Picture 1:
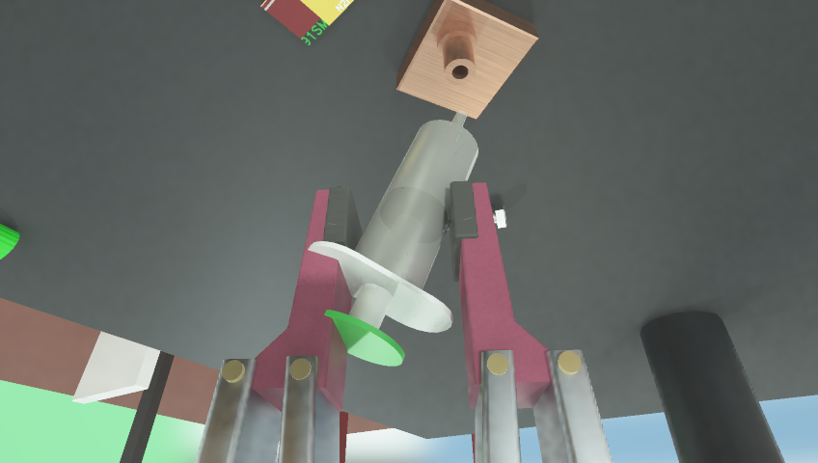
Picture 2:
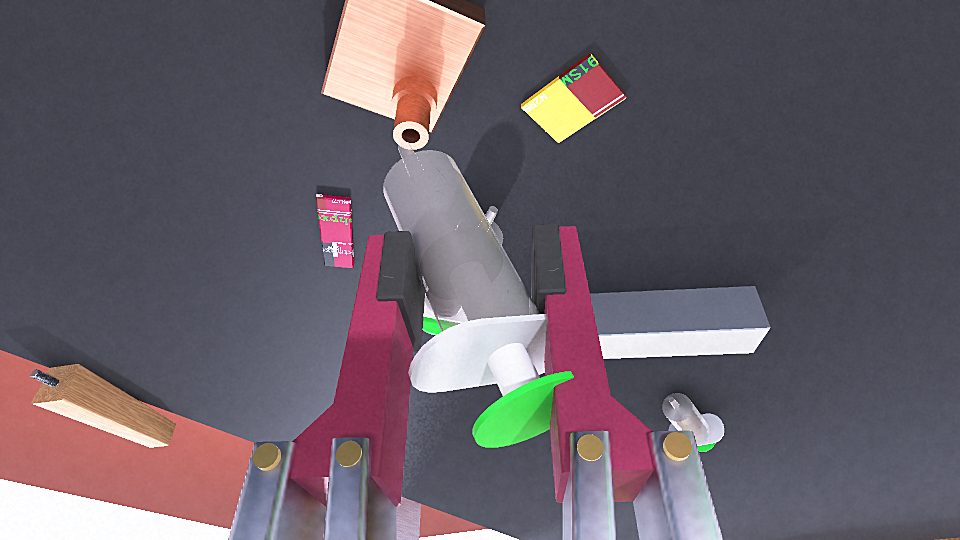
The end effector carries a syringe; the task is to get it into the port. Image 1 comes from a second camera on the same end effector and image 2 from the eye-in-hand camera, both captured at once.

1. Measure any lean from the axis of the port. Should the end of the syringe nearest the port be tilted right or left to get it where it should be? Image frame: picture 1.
left
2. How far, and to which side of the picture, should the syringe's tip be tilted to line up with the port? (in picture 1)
21.6° to the left
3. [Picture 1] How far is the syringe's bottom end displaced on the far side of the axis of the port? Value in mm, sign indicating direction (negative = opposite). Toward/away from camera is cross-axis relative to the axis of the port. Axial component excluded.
+8
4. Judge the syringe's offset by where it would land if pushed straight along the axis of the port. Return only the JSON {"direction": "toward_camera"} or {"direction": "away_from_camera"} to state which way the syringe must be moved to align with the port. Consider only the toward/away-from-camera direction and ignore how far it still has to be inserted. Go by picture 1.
{"direction": "toward_camera"}
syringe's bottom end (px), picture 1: (461, 114)
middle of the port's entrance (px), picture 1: (460, 72)
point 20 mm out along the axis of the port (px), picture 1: (464, 107)
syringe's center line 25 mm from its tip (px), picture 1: (439, 161)
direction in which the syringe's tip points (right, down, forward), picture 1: [0.37, -0.76, 0.53]
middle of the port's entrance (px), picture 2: (410, 135)
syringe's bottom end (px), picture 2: (404, 146)
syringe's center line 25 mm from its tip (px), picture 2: (430, 201)
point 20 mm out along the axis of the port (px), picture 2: (406, 178)
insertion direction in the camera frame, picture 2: [0.00, -0.80, 0.60]
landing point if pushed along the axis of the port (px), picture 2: (407, 116)
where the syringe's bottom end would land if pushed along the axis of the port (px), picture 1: (458, 89)
